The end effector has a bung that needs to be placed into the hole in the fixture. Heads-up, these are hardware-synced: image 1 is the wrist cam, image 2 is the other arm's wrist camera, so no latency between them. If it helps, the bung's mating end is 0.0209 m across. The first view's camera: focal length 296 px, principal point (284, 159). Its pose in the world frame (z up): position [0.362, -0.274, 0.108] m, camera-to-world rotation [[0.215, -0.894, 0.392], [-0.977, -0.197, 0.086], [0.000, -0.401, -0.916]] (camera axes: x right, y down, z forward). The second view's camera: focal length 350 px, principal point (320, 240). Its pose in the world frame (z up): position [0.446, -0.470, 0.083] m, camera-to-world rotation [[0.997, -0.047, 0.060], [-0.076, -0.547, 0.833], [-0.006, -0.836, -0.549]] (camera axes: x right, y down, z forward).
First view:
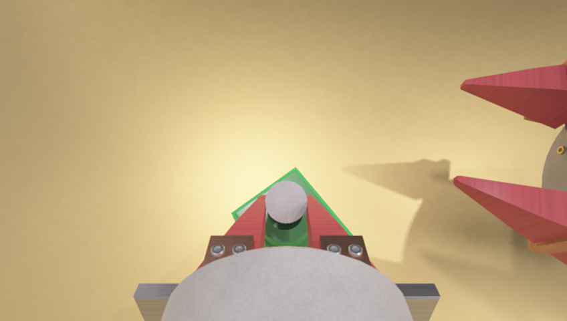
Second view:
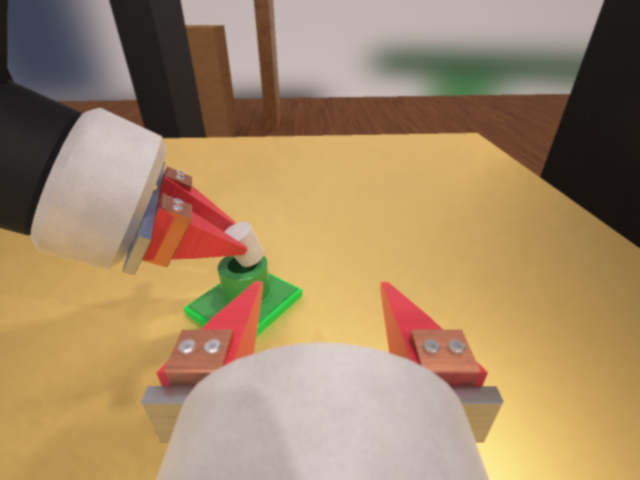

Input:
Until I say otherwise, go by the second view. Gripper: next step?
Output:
Tilt the bung's rear end 21 degrees to the right, pivoting on its lower end. Shift the bung 7.3 mm to the left. Then guide it straight in.
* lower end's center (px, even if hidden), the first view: (285, 198)
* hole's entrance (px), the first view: (285, 212)
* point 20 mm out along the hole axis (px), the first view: (285, 203)
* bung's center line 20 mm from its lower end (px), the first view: (286, 201)
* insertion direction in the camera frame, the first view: [0.00, 0.40, 0.92]
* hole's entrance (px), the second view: (242, 264)
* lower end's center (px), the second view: (251, 256)
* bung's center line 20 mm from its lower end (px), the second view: (238, 236)
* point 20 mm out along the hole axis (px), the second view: (238, 241)
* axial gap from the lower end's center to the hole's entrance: 5.2 mm
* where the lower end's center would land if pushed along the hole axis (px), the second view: (252, 262)
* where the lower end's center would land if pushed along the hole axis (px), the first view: (285, 200)
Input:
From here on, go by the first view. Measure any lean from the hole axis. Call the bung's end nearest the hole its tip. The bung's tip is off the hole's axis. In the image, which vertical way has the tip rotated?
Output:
Up
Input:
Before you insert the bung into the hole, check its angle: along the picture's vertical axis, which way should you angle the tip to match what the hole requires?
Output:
Down
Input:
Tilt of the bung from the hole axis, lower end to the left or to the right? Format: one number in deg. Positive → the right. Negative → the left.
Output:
-1
